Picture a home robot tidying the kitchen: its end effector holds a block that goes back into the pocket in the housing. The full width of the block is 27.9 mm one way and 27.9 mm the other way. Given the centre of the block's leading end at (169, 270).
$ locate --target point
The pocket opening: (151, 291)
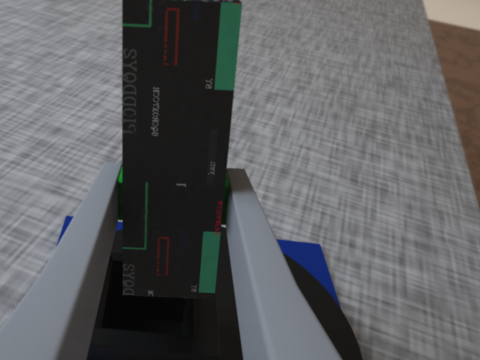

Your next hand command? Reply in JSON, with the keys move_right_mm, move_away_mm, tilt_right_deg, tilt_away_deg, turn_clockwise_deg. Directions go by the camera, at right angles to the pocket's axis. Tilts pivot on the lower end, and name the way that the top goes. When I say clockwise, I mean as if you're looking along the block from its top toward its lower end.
{"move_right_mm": -5.0, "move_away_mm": 1.2, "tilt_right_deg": 6, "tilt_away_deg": -10, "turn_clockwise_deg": -1}
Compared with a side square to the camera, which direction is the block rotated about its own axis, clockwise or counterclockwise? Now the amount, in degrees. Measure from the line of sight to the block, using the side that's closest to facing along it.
0°
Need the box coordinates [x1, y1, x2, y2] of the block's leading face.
[124, 245, 212, 299]
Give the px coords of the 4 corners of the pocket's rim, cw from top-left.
(113, 256), (193, 264), (194, 332), (101, 323)
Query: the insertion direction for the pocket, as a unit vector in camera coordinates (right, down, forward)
[-0.13, 0.82, 0.56]
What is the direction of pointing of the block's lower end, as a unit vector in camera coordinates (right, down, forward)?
[-0.04, 0.91, 0.41]
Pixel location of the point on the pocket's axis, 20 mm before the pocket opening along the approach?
(157, 250)
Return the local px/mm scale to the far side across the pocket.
2.2
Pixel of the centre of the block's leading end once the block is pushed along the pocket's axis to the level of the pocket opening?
(165, 296)
